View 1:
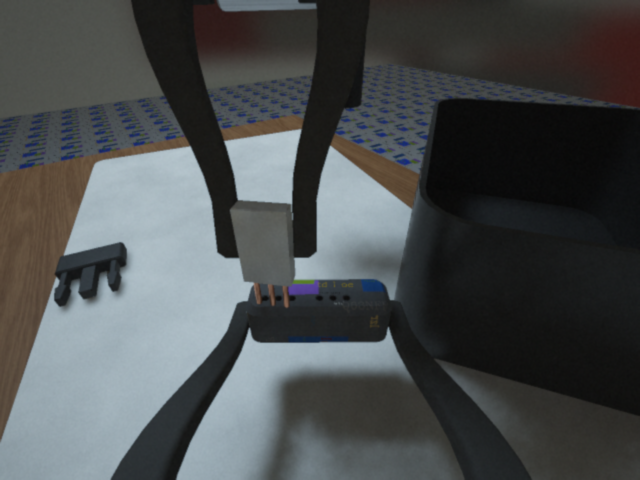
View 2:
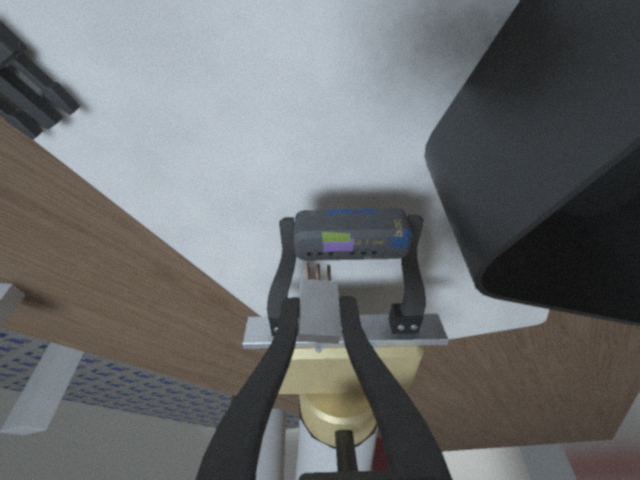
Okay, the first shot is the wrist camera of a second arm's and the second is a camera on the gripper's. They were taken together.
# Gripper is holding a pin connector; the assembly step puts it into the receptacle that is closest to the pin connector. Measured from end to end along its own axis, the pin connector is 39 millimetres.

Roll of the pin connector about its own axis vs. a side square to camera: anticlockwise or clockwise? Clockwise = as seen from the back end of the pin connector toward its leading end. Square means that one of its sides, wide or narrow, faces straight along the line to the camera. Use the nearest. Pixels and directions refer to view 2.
clockwise
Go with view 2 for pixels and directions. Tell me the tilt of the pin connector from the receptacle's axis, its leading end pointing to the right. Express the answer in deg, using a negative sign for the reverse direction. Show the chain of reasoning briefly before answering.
Leading end at (318, 264)
30 mm back along its center line: (319, 319)
If it were straight, that would be at (319, 319)
The difference has a component of 0.0 px to the right
At about 2.44 px/mm, that's 0.0 / 2.44 = 0.0 mm
Its back end leans asin(0.0 / 30) = 0° that way
Answer: 0
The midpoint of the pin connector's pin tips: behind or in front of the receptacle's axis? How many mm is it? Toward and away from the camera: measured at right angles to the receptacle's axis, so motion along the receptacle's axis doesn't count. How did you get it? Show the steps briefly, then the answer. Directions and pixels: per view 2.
View 2: leading end at (318, 264), receptacle at (320, 254)
View 1: leading end at (273, 303), receptacle at (278, 297)
Let g be the gap along the axis, d the offset away from view 2's camera, and s the offset to the right in view 2
s ≈ -1.3 mm
In view 2 it looks 5.0 mm out along the axis: 0.73 g + 0.68 d = 5.0
In view 1 it looks -1.8 mm out along the axis: 0.73 g - 0.68 d - 0.12 s = -1.8
Solving: g = 2.1 mm, d = 5.1 mm
Answer: behind, 5.1 mm
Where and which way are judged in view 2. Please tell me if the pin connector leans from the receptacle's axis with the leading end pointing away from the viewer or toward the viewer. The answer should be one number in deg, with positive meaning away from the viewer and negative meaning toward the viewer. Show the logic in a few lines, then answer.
If it were straight, the pin connector would be seen about 49° from end-on
It's seen about 49° from end-on
Its back end leans 49 - 49 = 0°
Answer: 0
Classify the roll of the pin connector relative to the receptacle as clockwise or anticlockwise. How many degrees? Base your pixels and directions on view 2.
clockwise, 10°
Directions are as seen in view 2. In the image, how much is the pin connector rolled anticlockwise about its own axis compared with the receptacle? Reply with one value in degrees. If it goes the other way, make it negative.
-10
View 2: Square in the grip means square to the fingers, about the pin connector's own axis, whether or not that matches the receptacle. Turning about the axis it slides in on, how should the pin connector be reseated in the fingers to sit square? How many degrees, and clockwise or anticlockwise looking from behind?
10 degrees anticlockwise
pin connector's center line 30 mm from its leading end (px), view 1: (264, 232)
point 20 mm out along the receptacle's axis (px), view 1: (273, 254)
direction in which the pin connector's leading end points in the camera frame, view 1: [0.01, 0.82, 0.57]
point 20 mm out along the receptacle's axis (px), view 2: (321, 288)
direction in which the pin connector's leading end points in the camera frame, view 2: [-0.01, -0.72, 0.70]
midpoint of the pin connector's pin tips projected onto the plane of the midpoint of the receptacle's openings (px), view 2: (318, 261)
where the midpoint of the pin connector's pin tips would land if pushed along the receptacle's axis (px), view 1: (273, 307)
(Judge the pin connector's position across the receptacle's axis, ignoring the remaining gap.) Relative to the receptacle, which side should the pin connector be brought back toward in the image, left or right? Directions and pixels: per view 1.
Right
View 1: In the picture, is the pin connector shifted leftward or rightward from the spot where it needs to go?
It's shifted leftward.
